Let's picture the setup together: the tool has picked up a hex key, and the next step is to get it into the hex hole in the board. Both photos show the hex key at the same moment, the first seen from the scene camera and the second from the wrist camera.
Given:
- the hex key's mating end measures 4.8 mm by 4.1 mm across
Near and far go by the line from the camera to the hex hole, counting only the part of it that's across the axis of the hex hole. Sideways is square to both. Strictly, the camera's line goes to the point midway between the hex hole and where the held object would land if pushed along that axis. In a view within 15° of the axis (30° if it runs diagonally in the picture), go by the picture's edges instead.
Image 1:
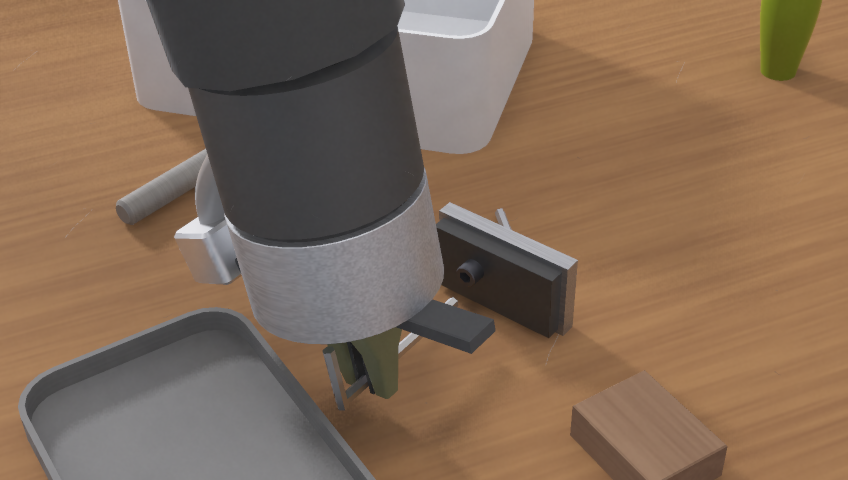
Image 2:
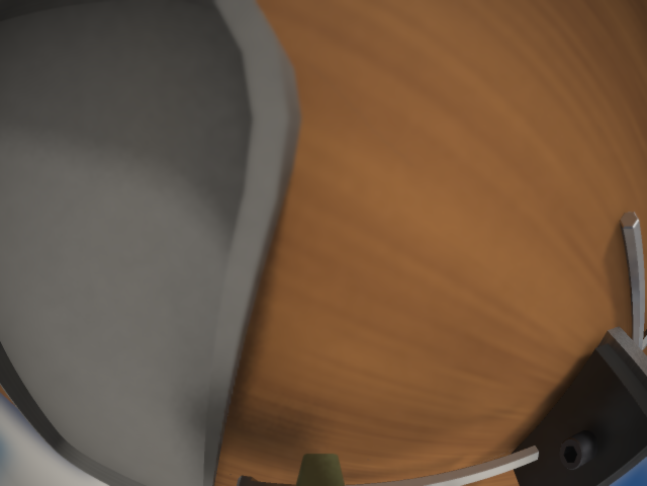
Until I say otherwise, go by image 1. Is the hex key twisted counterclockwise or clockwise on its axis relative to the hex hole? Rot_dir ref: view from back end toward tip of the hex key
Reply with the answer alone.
counterclockwise

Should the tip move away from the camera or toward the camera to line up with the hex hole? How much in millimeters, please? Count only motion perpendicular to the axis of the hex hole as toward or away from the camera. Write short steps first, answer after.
Image 1: tip at (454, 301), hex hole at (464, 277)
Image 2: tip at (534, 452), hex hole at (570, 454)
Let g be the gap along the axis, d the offset away from image 1's camera, and s the offset downward in image 1
s ≈ 4.6 mm
In image 1 it looks 9.7 mm out along the axis: 0.79 g + 0.61 d = 9.7
In image 2 it looks -5.2 mm across the axis (down is positive): -0.92 d - 0.4 s = -5.2
Solving: g = 9.5 mm, d = 3.7 mm
Answer: toward, 3.7 mm

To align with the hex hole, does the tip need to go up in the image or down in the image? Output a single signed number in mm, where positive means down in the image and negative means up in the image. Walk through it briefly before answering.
Tip at (454, 301), hex hole at (464, 277)
Gap along the axis ≈ 9.5 mm
Pushed straight in, it lands at (468, 289)
Its miss has a component of 11.2 px down in the image
Scale that way ≈ 2.42 px/mm
Offset = 11.2 / 2.42 = 4.6 mm
Answer: -4.6

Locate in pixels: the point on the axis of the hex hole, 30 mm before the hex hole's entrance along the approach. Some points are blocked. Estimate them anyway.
(420, 316)

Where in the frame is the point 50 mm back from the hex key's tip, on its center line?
(376, 370)

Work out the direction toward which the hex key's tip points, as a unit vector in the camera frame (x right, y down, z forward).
[0.62, -0.50, 0.61]

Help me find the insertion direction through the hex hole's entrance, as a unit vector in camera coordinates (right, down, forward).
[0.62, -0.50, 0.61]

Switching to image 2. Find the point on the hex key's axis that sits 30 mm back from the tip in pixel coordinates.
(430, 483)

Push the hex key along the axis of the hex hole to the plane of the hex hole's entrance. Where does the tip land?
(559, 441)
